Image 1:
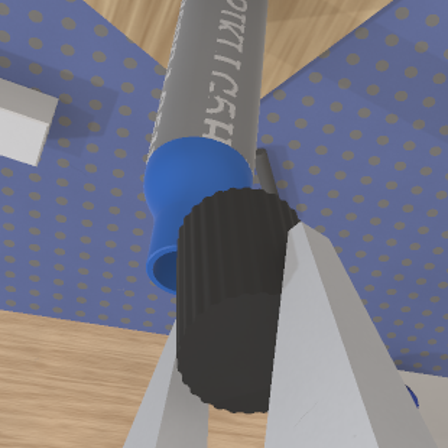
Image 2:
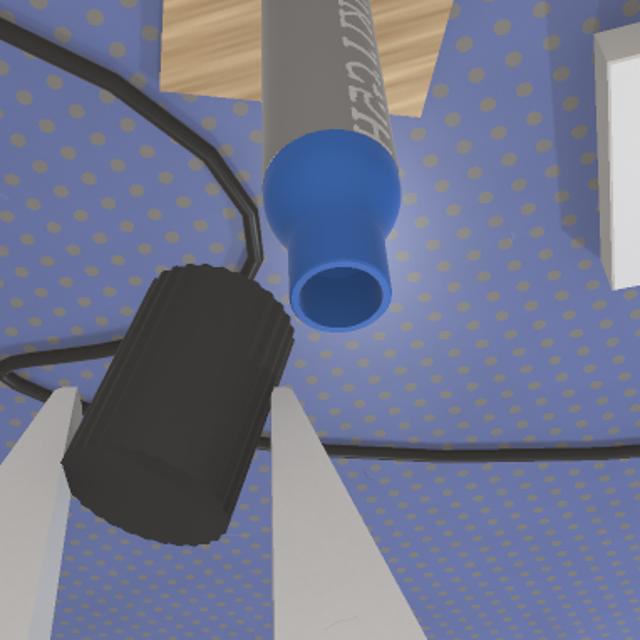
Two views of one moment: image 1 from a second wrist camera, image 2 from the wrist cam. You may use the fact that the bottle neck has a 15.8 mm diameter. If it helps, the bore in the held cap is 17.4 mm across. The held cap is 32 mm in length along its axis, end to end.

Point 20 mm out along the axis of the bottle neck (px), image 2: (349, 397)
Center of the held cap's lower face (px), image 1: (241, 243)
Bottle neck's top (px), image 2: (340, 298)
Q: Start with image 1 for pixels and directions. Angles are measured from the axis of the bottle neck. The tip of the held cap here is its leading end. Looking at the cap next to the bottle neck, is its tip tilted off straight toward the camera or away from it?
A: Its tip is tilted off away from the camera.
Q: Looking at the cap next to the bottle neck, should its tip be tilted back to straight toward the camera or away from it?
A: Its tip should be tilted back toward the camera.
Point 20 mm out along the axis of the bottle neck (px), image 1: (173, 356)
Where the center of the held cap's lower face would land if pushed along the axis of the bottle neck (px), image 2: (220, 298)
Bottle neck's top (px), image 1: (185, 272)
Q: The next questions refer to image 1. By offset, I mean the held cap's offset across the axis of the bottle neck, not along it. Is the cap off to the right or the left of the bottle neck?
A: It's off to the right.
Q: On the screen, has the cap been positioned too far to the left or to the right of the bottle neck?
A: It has been positioned too far to the right.
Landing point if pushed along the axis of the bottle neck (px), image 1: (243, 224)
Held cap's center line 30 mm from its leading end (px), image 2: (148, 485)
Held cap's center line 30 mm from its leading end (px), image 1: (254, 348)
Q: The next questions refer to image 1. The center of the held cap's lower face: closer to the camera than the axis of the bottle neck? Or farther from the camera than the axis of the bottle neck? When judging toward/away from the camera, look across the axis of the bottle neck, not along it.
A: Closer
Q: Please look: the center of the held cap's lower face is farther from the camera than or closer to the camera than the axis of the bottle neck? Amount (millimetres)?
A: Closer, 16 mm
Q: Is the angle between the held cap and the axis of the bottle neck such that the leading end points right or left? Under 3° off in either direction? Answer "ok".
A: Left
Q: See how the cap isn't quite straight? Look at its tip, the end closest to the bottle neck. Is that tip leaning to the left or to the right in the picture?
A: Left
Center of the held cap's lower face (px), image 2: (220, 320)
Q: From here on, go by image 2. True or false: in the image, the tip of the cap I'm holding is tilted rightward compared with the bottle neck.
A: True
